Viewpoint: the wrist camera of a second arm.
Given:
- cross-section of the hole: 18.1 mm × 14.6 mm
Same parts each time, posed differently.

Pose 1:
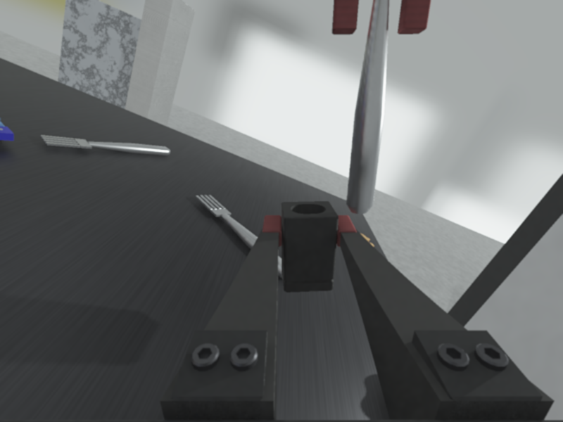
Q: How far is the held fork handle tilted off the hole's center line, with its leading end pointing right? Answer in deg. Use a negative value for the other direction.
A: 0
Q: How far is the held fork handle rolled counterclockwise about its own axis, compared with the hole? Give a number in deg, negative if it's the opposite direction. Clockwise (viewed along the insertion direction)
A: +2

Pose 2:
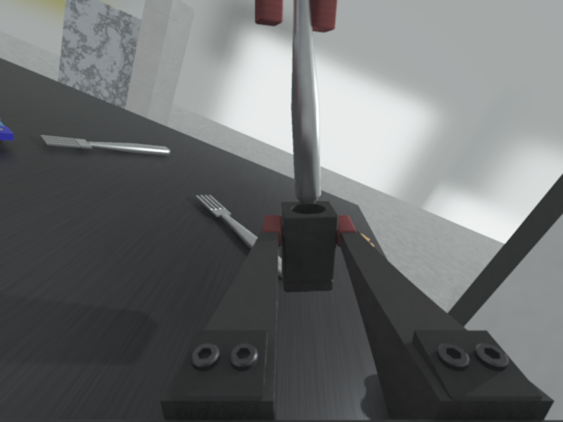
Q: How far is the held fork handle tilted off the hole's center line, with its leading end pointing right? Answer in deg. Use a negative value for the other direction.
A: +4
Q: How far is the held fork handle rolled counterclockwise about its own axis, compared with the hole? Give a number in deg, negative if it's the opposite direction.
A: 0

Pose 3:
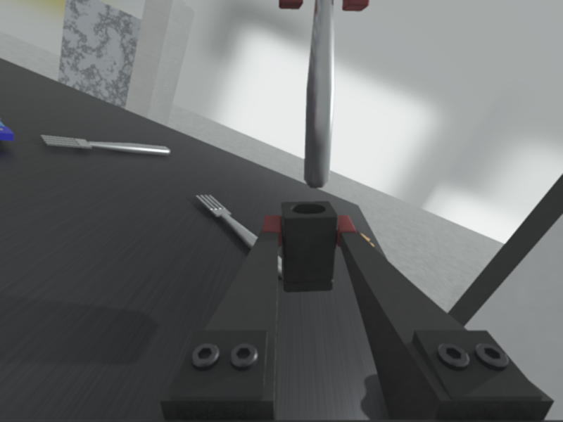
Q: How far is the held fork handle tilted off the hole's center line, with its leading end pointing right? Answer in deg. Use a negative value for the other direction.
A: 0
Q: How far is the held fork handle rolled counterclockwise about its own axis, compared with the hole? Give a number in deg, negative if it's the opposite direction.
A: +4

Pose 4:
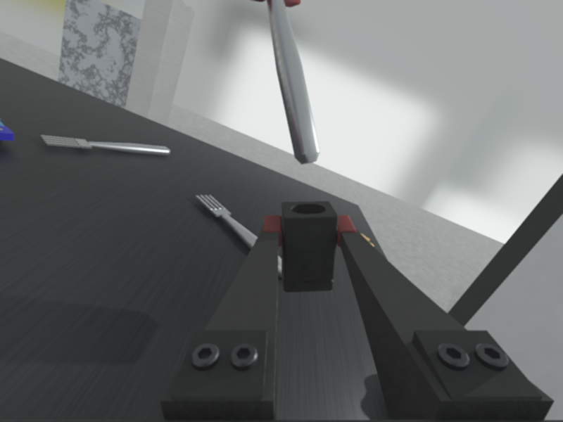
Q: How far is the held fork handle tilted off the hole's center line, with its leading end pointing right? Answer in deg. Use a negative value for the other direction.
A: +14
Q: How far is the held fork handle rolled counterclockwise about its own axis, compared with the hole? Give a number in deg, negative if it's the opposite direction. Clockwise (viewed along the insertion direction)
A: +19

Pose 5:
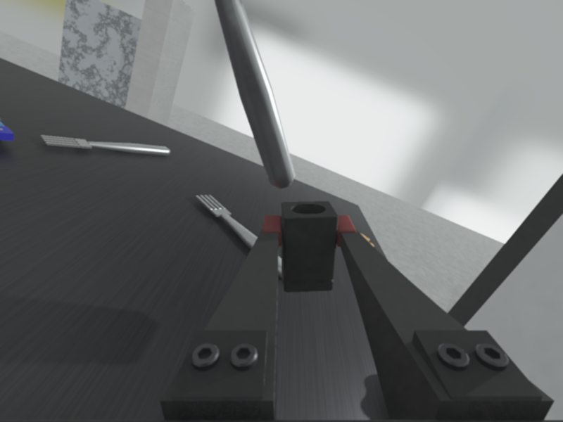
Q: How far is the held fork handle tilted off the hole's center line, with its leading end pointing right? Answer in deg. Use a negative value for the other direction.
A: +13
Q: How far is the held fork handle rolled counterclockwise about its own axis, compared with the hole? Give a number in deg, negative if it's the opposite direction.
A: 0

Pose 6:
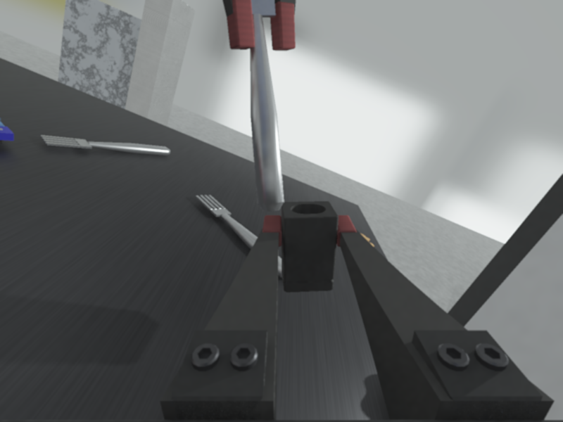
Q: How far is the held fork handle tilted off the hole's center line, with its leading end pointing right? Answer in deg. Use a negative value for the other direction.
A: +5
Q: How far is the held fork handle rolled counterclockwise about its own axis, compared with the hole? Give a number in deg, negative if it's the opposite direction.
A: +3

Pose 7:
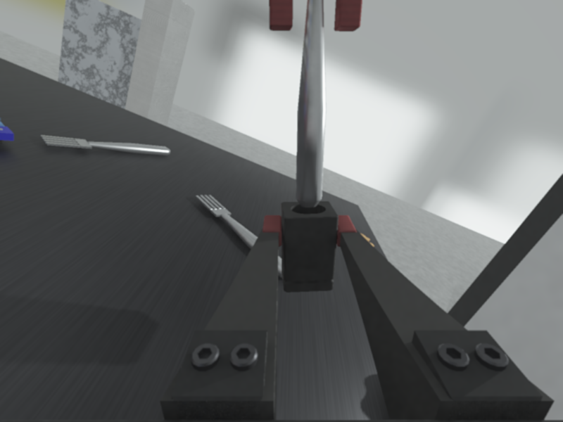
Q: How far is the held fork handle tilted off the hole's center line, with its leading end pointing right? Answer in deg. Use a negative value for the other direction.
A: 0
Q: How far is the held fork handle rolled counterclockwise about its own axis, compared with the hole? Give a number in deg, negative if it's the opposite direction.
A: 0

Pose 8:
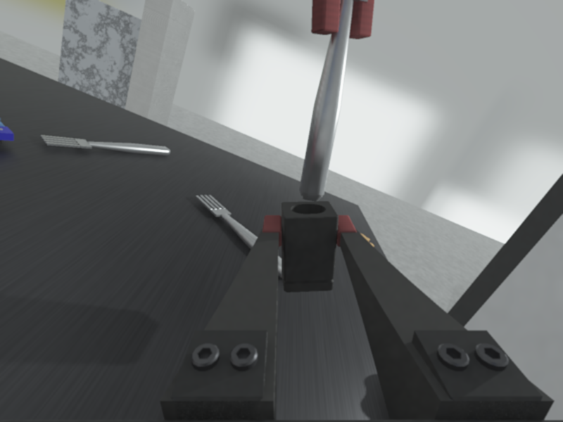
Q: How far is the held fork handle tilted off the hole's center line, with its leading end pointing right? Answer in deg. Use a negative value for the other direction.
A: -8
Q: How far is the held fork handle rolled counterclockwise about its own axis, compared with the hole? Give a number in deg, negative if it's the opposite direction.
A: -3
